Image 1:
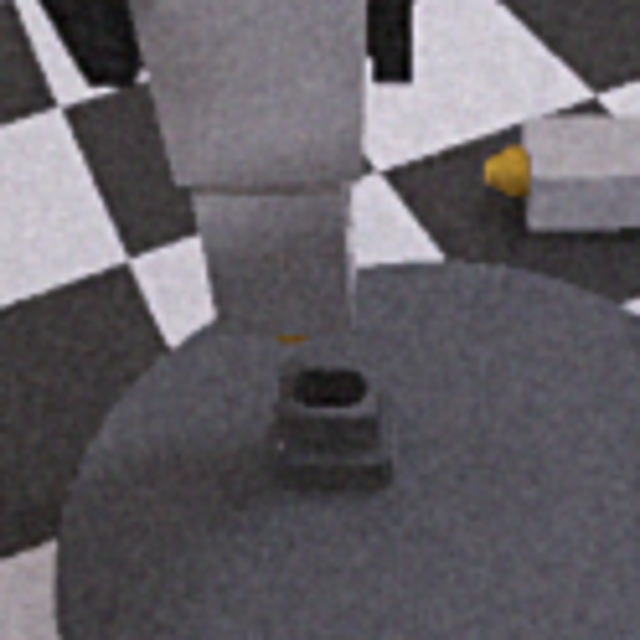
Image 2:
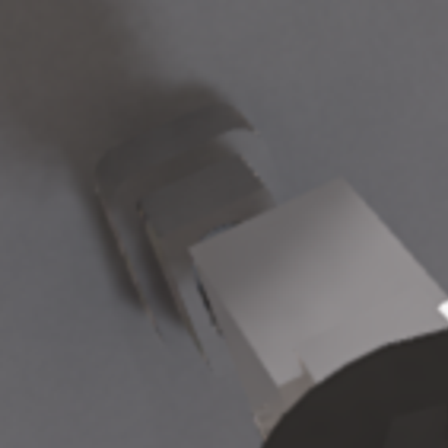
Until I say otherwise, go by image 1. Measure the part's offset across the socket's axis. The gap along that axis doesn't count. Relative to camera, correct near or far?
Near

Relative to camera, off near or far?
Far

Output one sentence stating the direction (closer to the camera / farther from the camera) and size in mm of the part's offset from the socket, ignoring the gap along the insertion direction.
The part is 2.3 mm farther from the camera.

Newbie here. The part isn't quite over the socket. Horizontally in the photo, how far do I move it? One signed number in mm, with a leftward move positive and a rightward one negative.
-3.7 mm

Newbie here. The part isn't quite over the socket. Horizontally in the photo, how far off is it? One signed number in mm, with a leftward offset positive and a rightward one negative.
+3.7 mm

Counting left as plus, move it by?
-3.7 mm
